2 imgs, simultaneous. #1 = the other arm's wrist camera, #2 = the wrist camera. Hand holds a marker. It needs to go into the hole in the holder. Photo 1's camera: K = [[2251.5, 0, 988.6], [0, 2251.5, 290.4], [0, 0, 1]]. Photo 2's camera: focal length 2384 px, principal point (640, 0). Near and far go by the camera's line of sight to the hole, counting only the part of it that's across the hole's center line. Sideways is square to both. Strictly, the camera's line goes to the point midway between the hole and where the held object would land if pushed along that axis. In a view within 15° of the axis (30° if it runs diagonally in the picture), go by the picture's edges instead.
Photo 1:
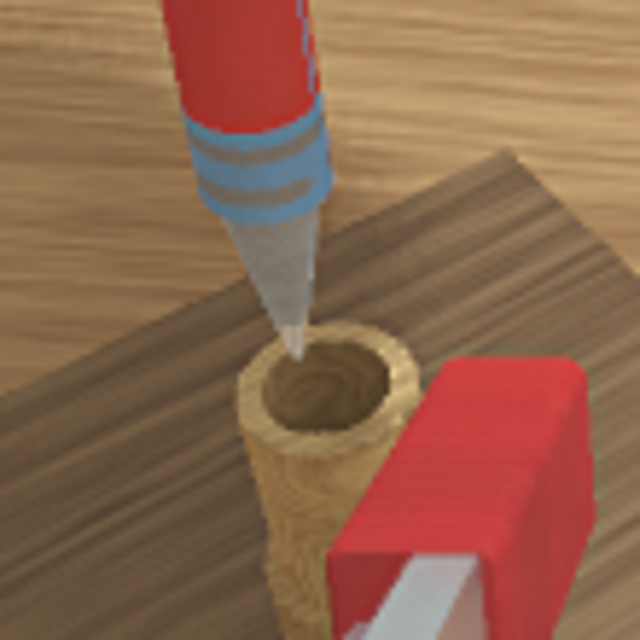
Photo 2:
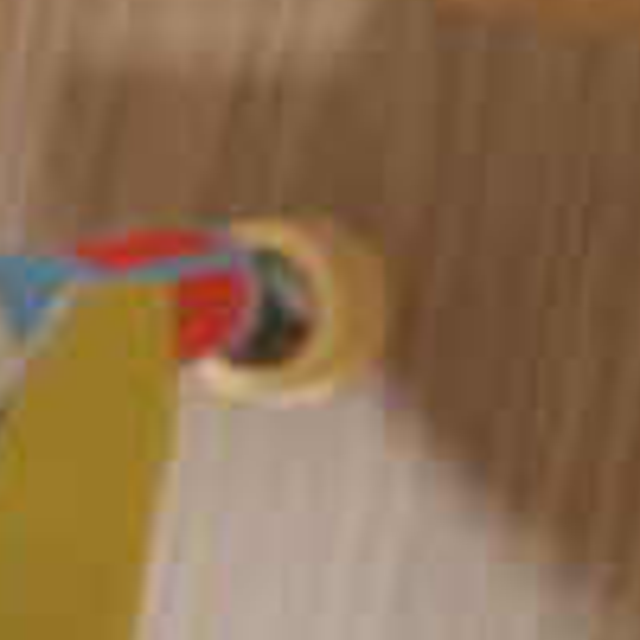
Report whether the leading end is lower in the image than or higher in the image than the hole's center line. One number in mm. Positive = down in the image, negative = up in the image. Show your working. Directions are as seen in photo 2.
Leading end at (236, 281), hole at (255, 309)
Gap along the axis ≈ 9.4 mm
Pushed straight in, it lands at (248, 281)
Its miss has a component of 27.4 px up in the image
Scale that way ≈ 8.09 px/mm
Offset = 27.4 / 8.09 = 3.4 mm
Final answer: -3.4

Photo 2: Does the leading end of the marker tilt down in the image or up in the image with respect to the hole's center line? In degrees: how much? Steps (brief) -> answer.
Leading end at (236, 281)
50 mm back along its center line: (158, 304)
If it were straight, that would be at (159, 277)
The difference has a component of 27.1 px down in the image
At about 10.09 px/mm, that's 27.1 / 10.09 = 2.7 mm
Its rear end leans asin(2.7 / 50) = 3° that way, so its leading end points up in the image
Final answer: 3 deg up
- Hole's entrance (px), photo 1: (326, 386)
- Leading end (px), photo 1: (297, 354)
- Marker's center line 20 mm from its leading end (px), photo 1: (275, 230)
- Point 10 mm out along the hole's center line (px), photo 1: (313, 331)
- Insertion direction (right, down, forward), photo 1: [-0.06, 0.69, 0.72]
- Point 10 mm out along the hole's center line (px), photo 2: (243, 309)
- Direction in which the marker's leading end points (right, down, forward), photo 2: [-0.01, 0.07, 1.00]
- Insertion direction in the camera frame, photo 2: [-0.01, 0.13, 0.99]
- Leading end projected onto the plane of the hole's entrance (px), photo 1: (310, 405)

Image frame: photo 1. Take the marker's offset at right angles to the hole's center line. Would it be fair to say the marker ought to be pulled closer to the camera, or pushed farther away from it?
pushed

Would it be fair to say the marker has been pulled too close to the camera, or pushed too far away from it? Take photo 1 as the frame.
pulled

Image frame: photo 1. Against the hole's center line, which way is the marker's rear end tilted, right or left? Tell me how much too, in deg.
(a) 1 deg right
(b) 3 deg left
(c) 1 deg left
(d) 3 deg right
d

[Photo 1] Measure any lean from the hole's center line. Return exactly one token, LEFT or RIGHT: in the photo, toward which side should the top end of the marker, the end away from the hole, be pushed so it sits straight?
LEFT
